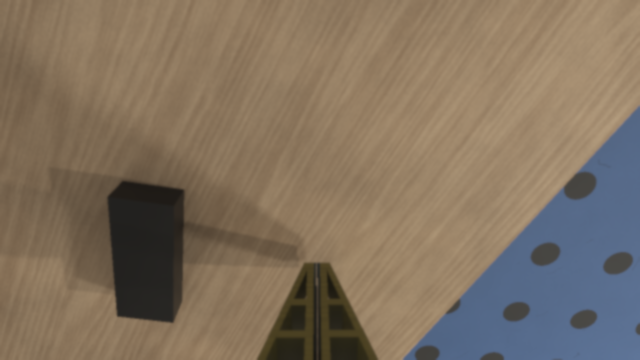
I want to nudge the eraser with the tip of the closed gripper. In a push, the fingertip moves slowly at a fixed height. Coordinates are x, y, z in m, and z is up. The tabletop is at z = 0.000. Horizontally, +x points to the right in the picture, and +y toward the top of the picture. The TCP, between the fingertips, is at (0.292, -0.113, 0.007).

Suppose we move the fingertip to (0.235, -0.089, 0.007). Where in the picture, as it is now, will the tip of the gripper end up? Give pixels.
(148, 216)

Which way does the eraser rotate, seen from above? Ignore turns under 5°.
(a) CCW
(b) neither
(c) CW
a

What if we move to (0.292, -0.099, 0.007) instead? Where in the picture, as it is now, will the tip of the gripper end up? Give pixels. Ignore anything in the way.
(316, 239)

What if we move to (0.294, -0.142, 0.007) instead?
(322, 328)

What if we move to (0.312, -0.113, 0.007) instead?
(368, 272)
